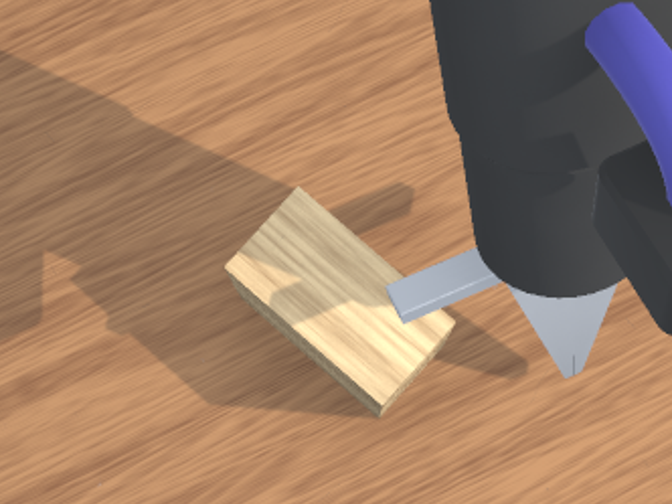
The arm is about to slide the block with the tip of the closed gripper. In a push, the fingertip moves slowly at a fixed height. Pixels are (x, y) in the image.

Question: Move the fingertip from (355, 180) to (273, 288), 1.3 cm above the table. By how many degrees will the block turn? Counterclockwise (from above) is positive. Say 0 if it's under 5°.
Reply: 37
